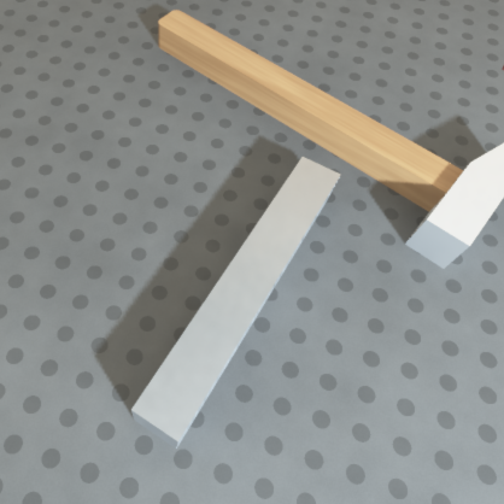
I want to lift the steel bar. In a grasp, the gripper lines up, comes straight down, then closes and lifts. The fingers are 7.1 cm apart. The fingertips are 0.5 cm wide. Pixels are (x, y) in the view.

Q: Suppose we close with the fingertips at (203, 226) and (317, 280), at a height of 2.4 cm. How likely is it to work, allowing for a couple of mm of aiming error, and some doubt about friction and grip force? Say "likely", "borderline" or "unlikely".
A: borderline
